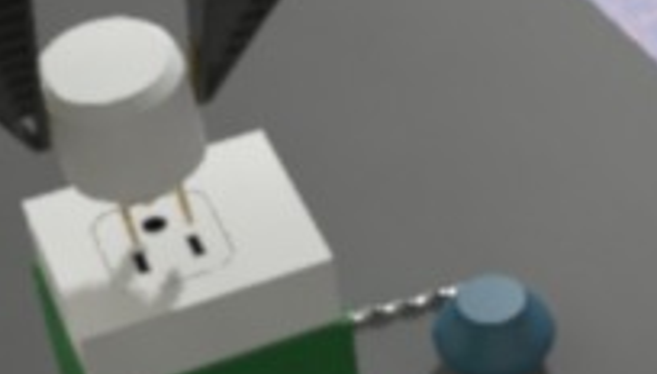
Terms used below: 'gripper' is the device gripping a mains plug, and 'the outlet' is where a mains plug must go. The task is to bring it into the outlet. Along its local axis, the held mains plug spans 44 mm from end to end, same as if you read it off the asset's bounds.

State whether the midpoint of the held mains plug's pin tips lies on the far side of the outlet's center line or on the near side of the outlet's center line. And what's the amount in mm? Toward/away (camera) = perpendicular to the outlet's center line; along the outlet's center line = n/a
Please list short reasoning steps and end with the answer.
Leading end at (154, 215), outlet at (161, 240)
Gap along the axis ≈ 7.0 mm
Pushed straight in, it lands at (159, 238)
Its miss has a component of 2.5 px to the far side
Scale that way ≈ 2.92 px/mm
Offset = 2.5 / 2.92 = 0.9 mm
So: far side, 0.9 mm

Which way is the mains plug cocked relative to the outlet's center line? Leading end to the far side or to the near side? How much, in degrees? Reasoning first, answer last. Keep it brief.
Leading end at (154, 215)
30 mm back along its center line: (120, 110)
If it were straight, that would be at (132, 113)
The difference has a component of 6.2 px to the far side
At about 2.88 px/mm, that's 6.2 / 2.88 = 2.2 mm
Its back end leans asin(2.2 / 30) = 4° that way, so its leading end points to the near side
So: near side, 4 degrees
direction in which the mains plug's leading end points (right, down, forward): [0.09, 0.76, 0.64]
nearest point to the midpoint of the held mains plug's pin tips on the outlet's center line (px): (157, 217)
